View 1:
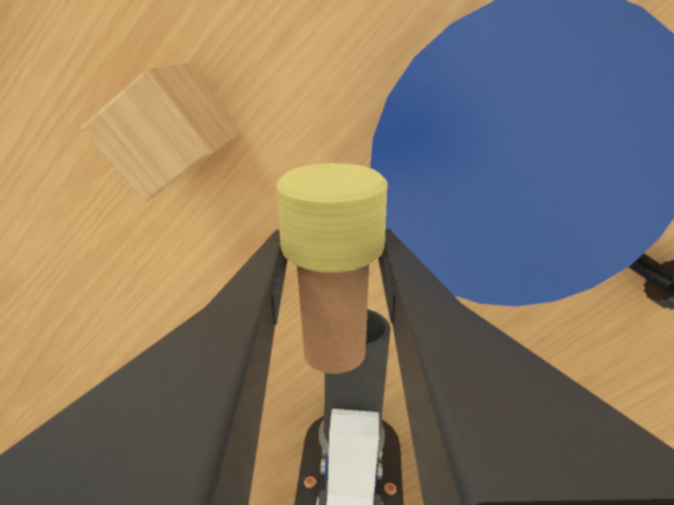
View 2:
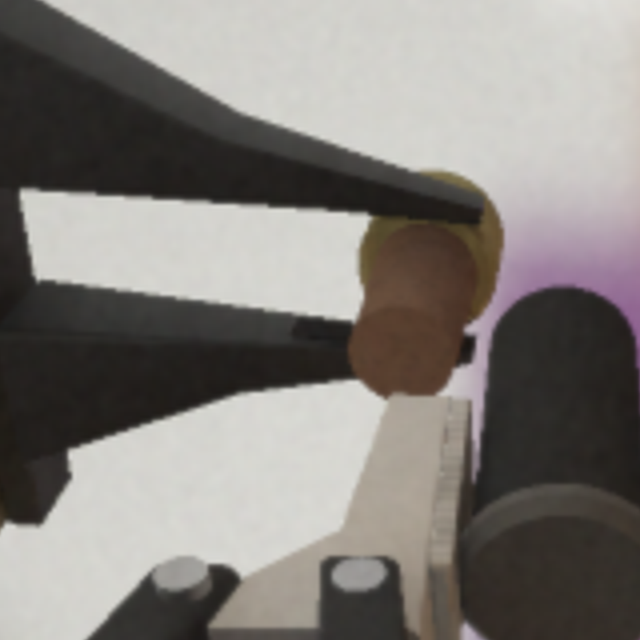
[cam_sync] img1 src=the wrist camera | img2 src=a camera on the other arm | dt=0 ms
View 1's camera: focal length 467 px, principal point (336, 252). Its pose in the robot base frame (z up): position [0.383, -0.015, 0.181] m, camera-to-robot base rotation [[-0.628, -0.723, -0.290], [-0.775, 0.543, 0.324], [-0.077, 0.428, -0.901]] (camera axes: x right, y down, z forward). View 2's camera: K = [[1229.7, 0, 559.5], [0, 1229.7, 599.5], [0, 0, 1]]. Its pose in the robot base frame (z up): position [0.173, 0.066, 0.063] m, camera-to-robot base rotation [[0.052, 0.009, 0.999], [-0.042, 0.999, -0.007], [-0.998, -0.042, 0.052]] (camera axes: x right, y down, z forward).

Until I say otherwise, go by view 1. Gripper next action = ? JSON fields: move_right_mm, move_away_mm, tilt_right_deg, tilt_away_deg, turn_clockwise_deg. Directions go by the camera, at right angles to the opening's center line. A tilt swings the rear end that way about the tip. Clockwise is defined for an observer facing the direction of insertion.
{"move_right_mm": 5.7, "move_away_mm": 21.3, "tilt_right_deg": 2, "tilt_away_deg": -2, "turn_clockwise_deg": 0}
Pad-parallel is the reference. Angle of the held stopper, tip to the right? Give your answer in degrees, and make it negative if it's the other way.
0.2
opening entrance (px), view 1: (358, 325)
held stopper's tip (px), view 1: (334, 352)
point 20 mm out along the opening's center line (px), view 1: (361, 264)
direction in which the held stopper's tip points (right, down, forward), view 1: [0.01, 0.89, 0.46]
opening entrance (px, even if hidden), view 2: (563, 353)
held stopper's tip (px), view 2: (402, 355)
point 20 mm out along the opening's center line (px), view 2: (563, 281)
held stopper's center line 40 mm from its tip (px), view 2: (436, 239)
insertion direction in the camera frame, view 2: [-0.01, 0.65, -0.76]
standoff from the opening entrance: 8.4 mm
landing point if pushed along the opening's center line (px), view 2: (395, 388)
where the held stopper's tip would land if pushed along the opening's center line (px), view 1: (333, 379)
